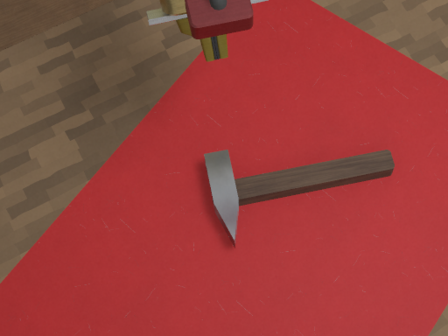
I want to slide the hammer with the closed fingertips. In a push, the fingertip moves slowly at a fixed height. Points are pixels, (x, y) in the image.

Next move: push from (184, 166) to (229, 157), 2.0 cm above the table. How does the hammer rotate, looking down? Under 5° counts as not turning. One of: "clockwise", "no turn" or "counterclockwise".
clockwise

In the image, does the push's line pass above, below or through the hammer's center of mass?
Above it

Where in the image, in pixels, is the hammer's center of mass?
(232, 189)

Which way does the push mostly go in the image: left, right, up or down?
right
